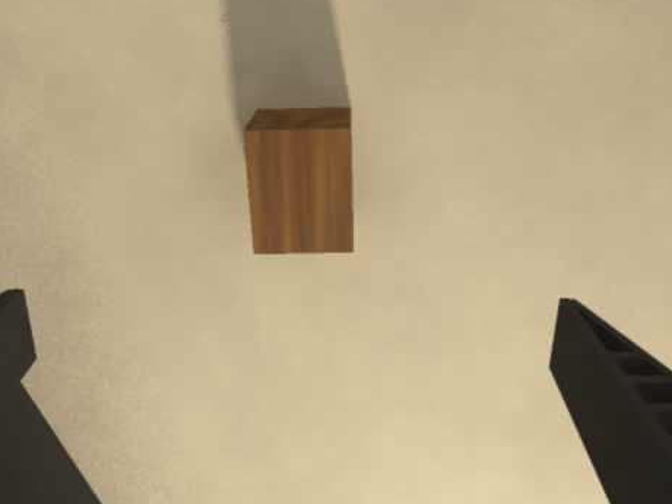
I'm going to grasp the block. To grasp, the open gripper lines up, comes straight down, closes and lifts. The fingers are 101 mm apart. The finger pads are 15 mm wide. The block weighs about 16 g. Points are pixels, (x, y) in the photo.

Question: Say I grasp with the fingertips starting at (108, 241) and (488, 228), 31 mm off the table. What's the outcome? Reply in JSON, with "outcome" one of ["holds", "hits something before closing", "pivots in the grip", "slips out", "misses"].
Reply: {"outcome": "misses"}
